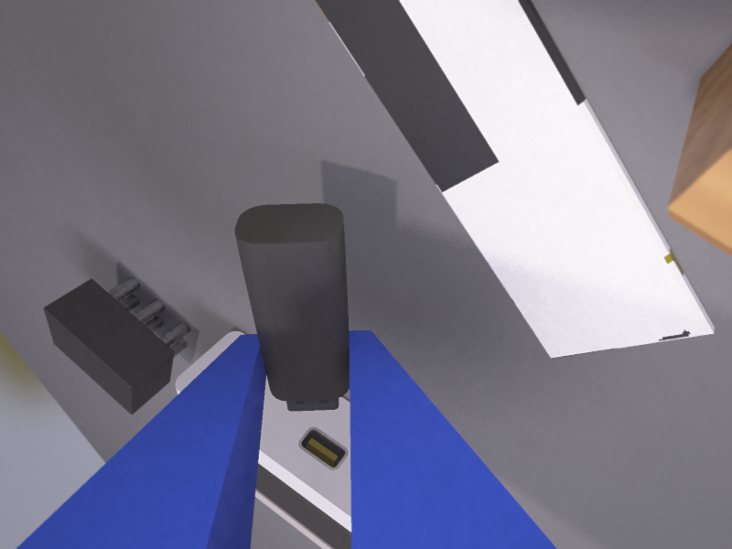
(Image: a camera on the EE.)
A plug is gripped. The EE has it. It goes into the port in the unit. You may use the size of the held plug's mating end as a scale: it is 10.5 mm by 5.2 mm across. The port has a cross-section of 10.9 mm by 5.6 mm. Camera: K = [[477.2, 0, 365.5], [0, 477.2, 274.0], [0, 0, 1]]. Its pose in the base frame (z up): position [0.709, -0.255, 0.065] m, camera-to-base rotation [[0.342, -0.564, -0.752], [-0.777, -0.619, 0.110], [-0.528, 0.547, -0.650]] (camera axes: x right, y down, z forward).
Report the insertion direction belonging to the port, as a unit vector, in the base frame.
[-0.97, -0.25, 0.00]

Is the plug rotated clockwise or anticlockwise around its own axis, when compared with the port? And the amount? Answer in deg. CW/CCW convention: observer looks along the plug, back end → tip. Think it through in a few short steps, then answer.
Across its tip, its midline runs from (288,401) to (339,399)
Matched to the port, that would run from (293,389) to (334,412)
So it's rolled about 34° anticlockwise
Answer: 34° anticlockwise

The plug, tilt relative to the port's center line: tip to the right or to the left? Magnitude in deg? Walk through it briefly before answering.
Tip at (313,400)
30 mm back along its center line: (299,293)
If it were straight, that would be at (324,305)
The difference has a component of 27.0 px to the left
At about 6.1 px/mm, that's 27.0 / 6.1 = 4.4 mm
Its back end leans asin(4.4 / 30) = 8° that way, so its tip points to the right
Answer: 8° right

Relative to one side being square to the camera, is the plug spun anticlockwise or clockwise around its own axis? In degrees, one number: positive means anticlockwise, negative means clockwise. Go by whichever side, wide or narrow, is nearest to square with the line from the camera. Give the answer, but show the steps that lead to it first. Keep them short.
Across its tip, its midline runs from (288,401) to (339,399)
Square to the camera, that would run from (288,404) to (338,396)
So it's rolled about 9° clockwise
Answer: -9

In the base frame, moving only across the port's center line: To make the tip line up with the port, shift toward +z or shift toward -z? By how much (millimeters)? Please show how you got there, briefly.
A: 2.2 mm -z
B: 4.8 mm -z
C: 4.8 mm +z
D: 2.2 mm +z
Move to the right ≈ 3.7 mm, along [0.22, -0.85, -0.48]
Move further from the camera ≈ 3.4 mm, along [-0.12, 0.47, -0.88]
z: 3.7 × -0.48 + 3.4 × -0.88 = -4.8 mm
Answer: B

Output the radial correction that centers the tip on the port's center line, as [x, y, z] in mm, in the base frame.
[0.4, -1.5, -4.8]

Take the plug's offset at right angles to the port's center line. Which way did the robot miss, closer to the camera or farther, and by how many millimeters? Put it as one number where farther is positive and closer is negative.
-3.4 mm

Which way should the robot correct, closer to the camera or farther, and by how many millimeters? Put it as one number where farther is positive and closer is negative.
+3.4 mm

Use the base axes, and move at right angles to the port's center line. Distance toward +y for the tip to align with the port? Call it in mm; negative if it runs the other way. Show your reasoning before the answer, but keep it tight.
Move to the right ≈ 3.7 mm, along [0.22, -0.85, -0.48]
Move further from the camera ≈ 3.4 mm, along [-0.12, 0.47, -0.88]
y: 3.7 × -0.85 + 3.4 × 0.47 = -1.5 mm
Answer: -1.5

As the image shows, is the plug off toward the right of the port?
No
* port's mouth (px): (323,448)
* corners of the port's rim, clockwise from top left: (312,427), (347,451), (334,469), (299,444)
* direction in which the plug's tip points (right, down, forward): [0.01, 0.76, 0.65]
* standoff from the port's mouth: 28.4 mm
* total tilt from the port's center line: 9°
